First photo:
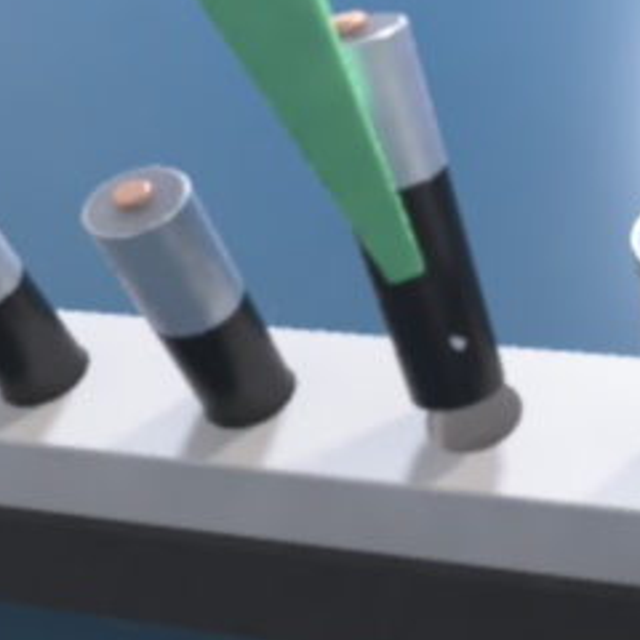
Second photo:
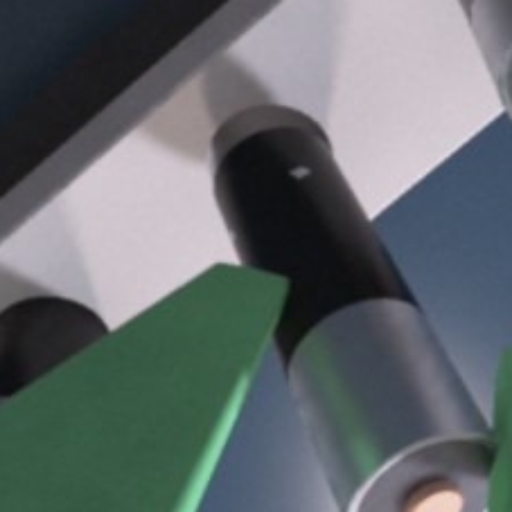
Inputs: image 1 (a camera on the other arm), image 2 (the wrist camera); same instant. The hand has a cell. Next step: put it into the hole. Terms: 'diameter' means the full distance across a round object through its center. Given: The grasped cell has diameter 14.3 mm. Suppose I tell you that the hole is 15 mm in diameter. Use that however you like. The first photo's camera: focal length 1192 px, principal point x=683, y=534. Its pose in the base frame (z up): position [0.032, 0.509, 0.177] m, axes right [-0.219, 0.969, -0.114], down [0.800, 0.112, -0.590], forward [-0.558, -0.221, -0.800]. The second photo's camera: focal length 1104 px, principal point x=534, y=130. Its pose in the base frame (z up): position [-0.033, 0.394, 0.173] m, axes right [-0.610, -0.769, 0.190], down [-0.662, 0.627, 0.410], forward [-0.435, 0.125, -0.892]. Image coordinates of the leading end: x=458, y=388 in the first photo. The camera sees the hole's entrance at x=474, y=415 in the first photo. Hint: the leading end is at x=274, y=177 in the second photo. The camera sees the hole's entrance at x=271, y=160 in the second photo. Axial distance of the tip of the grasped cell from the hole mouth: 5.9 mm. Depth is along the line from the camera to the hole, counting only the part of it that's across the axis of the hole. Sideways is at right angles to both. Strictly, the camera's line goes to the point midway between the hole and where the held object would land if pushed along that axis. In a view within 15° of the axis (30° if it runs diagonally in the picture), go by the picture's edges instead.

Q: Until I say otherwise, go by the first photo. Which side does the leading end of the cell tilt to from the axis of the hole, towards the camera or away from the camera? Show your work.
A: If it were straight, the cell would be seen about 46° from end-on
It's seen about 63° from end-on
Its back end leans 63 - 46 = 17° away from the camera, so its leading end points towards the camera
Final answer: towards
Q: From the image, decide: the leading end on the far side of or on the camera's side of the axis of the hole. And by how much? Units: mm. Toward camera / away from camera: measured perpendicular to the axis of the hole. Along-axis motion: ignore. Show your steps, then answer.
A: The first photo: leading end at x=458, y=388, hole at x=474, y=415
The second photo: leading end at x=274, y=177, hole at x=271, y=160
Let g be the gap along the axis, d the offset away from the first photo's camera, and s the offset to the right in the first photo
s ≈ -0.7 mm
In the first photo it looks 4.4 mm out along the axis: 0.71 g + 0.71 d = 4.4
In the second photo it looks 0.5 mm across the axis (right is positive): 0.99 d - 0.16 s = 0.5
Solving: g = 5.8 mm, d = 0.4 mm
Final answer: far side, 0.4 mm
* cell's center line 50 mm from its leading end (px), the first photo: x=347, y=28
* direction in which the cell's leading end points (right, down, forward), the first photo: [0.16, 0.80, 0.58]
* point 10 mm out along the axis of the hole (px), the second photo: x=269, y=198
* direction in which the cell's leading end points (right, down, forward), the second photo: [-0.44, -0.50, 0.75]
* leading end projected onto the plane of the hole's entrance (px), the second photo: x=275, y=156
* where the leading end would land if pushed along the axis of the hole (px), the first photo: x=469, y=415
